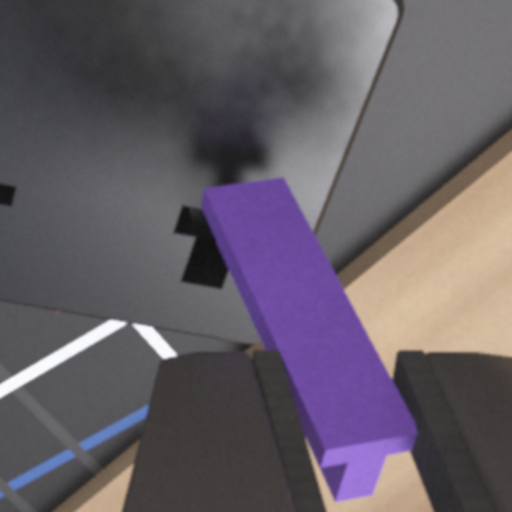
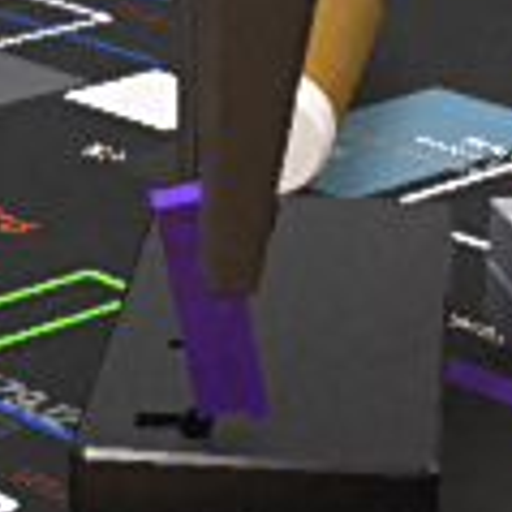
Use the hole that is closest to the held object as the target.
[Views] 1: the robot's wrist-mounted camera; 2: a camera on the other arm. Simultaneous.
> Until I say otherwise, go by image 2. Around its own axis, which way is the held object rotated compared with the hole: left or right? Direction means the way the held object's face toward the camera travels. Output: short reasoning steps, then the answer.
Across its tip, its midline runs from (196,410) to (264,396)
Matched to the hole, that would run from (196,406) to (264,400)
So it's rolled about 12° right
So: Right

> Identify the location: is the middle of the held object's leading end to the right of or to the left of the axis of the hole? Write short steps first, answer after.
Tip at (230,403), hole at (174,421)
Gap along the axis ≈ 2.7 mm
Pushed straight in, it lands at (230,425)
Its miss has a component of 56.0 px right
Scale that way ≈ 8.66 px/mm
Offset = 56.0 / 8.66 = 6.5 mm
So: Right

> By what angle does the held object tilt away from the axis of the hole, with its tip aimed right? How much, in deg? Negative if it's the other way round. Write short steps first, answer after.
Tip at (230,403)
20 mm back along its center line: (202,262)
If it were straight, that would be at (234,239)
The difference has a component of 31.6 px left
At about 8.96 px/mm, that's 31.6 / 8.96 = 3.5 mm
Its rear end leans asin(3.5 / 20) = 10° that way, so its tip points right
So: +10

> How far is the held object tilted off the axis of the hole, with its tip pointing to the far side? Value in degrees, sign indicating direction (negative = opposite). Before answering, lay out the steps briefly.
If it were straight, the held object would be seen about 67° from end-on
It's seen about 53° from end-on
Its rear end leans 67 - 53 = 14° to the near side, so its tip points to the far side
So: +14

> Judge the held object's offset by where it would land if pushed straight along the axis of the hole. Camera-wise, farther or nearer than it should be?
Nearer

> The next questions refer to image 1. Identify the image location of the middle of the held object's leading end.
(238,212)

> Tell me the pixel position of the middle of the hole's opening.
(213,250)

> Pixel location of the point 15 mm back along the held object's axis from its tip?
(296,332)

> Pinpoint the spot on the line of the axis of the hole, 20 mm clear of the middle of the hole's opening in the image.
(242,384)

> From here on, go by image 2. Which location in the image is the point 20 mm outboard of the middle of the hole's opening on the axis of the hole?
(176,258)

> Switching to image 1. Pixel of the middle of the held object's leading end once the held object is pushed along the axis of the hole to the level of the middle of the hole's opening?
(234,197)
